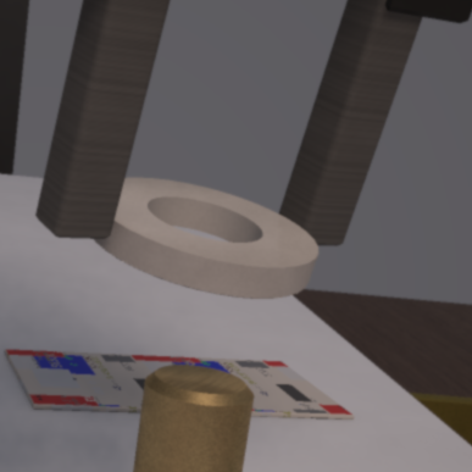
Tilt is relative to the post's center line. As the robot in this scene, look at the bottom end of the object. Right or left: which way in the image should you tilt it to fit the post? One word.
right
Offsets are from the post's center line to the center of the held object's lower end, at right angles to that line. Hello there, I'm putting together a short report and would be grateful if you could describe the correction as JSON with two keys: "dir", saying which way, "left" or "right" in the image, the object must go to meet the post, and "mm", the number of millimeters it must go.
{"dir": "right", "mm": 5.0}
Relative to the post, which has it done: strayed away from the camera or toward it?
away
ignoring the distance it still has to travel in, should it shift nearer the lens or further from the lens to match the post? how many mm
nearer the lens, 7.3 mm
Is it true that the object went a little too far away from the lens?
Yes
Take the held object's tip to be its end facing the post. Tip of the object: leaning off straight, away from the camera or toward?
Away
